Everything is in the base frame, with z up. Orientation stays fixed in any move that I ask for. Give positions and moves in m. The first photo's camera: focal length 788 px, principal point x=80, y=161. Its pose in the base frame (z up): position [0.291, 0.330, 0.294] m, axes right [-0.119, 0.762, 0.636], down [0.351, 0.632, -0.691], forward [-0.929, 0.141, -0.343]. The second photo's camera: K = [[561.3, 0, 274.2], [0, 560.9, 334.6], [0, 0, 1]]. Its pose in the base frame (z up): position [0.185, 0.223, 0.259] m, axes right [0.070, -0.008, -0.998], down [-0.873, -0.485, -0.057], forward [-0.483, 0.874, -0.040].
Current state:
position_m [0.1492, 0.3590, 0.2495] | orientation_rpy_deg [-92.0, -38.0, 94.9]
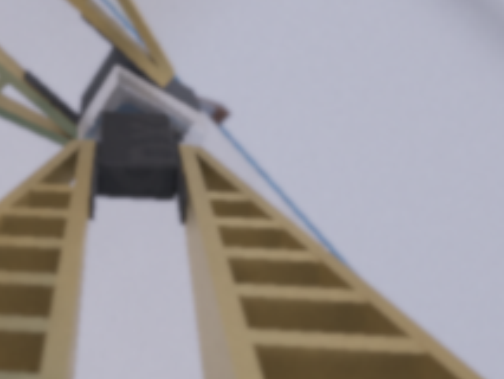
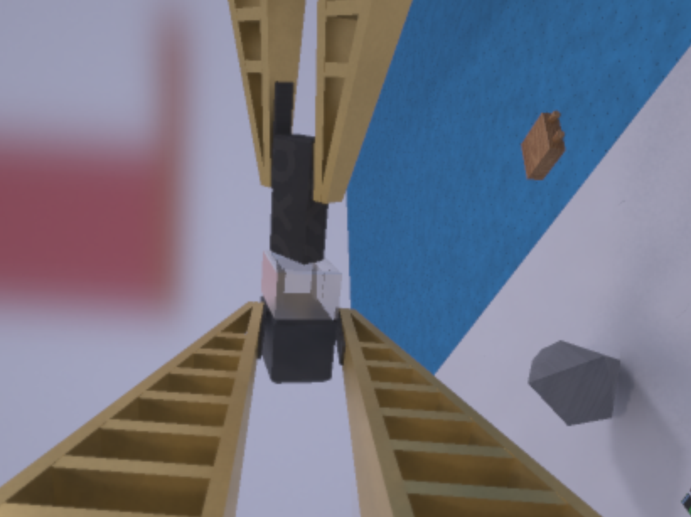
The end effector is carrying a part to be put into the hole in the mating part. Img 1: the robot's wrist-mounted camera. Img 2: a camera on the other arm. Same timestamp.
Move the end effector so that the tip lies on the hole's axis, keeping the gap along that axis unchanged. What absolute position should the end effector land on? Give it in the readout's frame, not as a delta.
[0.1488, 0.3628, 0.2481]
